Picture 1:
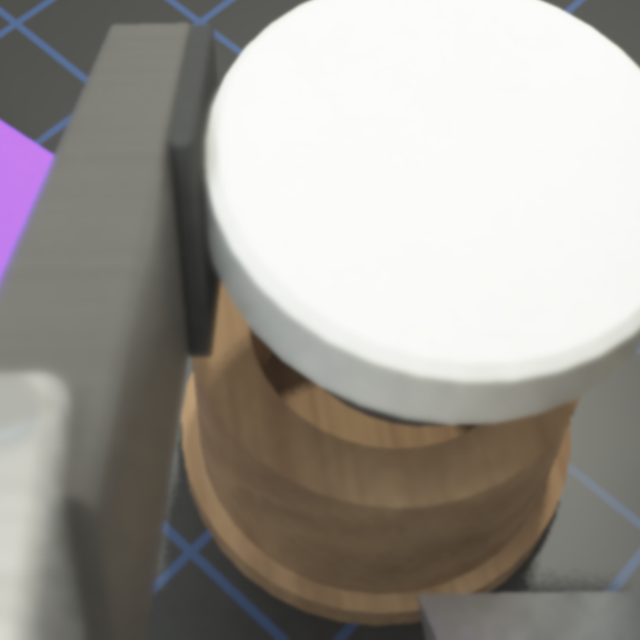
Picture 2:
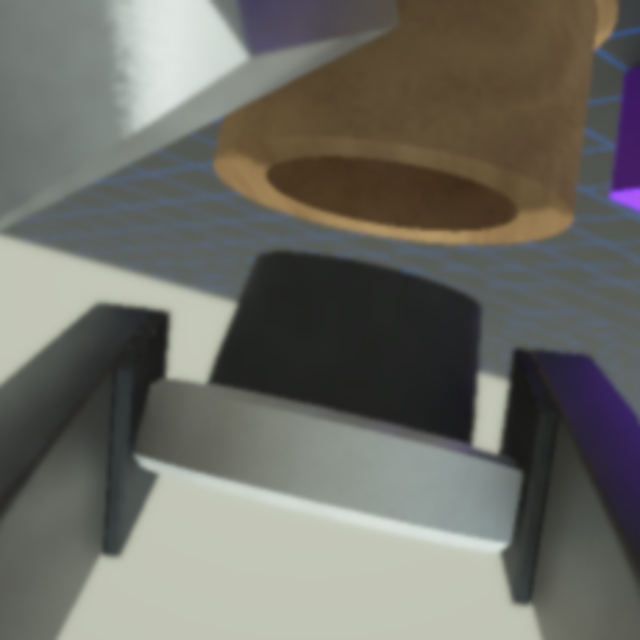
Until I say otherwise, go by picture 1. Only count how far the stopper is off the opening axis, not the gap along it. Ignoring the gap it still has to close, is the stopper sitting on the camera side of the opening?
Yes
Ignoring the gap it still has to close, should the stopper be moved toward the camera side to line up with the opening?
No
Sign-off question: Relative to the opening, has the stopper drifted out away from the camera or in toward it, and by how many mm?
In toward the camera, 4.9 mm
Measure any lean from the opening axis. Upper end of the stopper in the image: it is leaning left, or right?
right
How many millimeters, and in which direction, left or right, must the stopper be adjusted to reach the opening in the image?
1.9 mm, left
